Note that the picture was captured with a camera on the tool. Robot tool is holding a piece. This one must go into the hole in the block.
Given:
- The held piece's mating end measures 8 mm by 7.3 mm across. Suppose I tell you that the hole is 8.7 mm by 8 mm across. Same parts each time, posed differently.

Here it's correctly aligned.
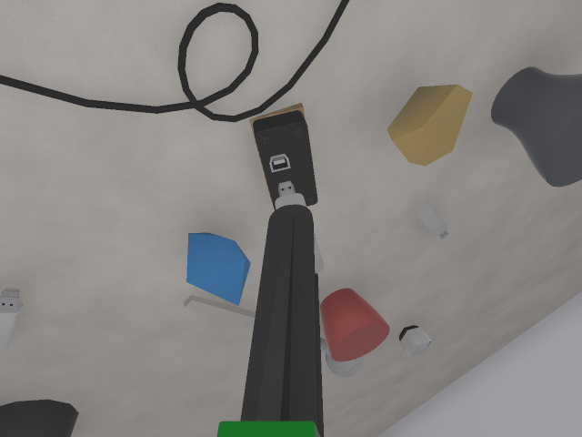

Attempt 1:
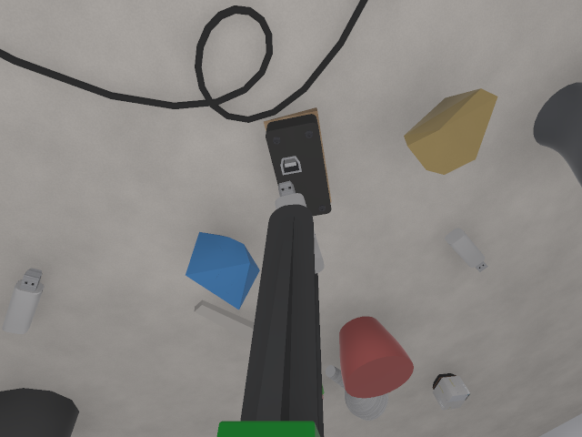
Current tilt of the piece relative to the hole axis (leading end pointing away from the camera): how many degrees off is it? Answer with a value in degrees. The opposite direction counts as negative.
-6.4

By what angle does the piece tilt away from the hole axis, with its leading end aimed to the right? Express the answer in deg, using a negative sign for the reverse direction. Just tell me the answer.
-9.4

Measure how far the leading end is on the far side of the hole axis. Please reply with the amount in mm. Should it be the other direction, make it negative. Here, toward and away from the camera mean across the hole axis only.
2.1

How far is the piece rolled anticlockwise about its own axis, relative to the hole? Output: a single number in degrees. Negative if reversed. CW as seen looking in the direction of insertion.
-1.4
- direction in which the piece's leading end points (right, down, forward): [-0.17, -0.67, 0.72]

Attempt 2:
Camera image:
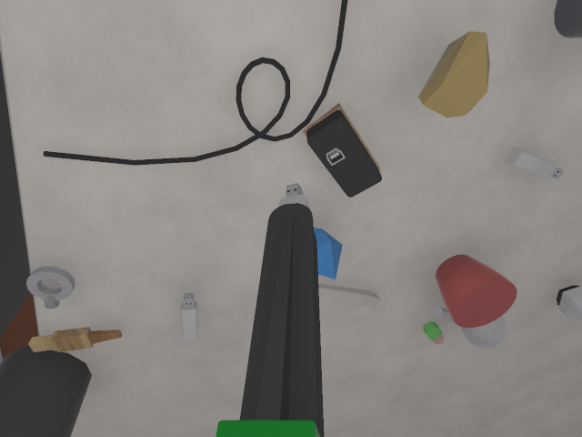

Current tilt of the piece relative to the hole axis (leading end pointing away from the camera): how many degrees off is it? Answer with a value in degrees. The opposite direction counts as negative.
-0.7

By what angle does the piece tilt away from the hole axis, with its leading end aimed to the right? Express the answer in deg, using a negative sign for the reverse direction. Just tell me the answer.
1.4

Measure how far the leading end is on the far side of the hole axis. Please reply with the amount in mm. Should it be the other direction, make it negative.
-18.5

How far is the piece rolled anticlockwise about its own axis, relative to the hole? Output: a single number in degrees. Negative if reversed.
-19.7
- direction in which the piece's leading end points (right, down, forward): [0.01, -0.65, 0.76]

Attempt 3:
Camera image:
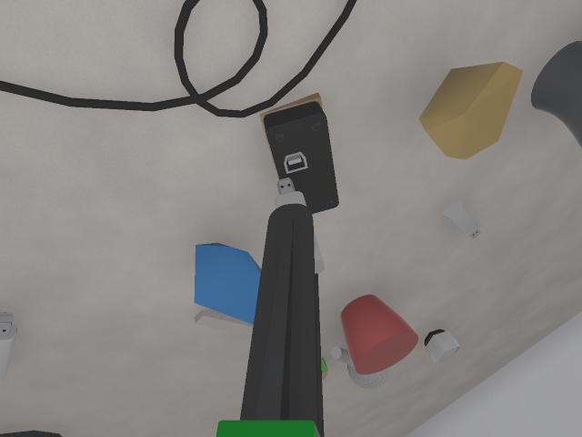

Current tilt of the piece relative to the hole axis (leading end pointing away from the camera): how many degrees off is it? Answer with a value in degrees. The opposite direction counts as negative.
-4.4

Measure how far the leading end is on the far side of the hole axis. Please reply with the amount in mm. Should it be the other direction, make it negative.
9.3

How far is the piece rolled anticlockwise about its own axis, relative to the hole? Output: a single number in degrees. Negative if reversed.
-2.6
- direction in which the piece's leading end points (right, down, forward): [-0.18, -0.72, 0.67]
